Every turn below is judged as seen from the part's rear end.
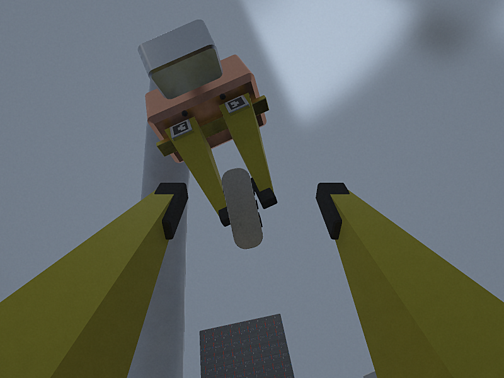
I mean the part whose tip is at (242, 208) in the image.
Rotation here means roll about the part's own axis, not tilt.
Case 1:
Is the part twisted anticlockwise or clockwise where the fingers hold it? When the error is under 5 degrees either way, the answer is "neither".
Anticlockwise
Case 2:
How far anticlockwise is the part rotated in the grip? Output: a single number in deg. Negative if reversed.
11.8
